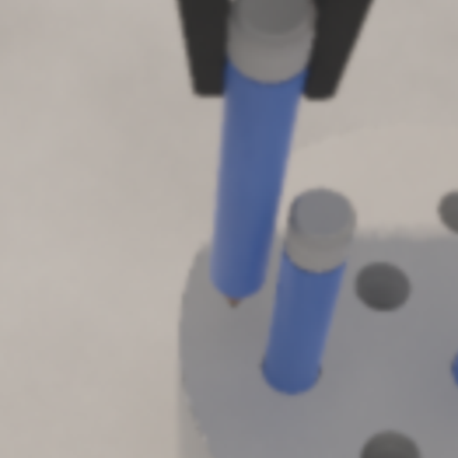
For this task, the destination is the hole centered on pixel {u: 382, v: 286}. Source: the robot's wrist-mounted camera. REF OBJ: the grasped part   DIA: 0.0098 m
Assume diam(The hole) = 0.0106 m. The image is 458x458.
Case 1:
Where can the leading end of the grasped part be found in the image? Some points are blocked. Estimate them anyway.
(233, 305)
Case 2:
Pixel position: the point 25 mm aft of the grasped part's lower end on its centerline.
(241, 250)
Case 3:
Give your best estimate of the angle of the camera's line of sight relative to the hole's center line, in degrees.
31°
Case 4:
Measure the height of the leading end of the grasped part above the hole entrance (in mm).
0.2 mm
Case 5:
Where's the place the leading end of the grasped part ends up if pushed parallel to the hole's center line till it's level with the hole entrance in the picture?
(233, 306)
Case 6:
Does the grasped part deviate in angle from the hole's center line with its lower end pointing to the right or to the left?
Left
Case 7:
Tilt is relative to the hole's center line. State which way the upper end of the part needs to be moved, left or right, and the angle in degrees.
Left, 2 degrees
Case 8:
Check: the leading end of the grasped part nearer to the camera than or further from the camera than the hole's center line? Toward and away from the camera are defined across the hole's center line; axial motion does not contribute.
Nearer
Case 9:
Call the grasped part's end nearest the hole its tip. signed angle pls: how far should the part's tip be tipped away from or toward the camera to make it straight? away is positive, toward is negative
-8°
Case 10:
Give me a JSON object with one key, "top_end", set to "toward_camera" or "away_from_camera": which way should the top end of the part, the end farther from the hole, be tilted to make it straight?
{"top_end": "away_from_camera"}
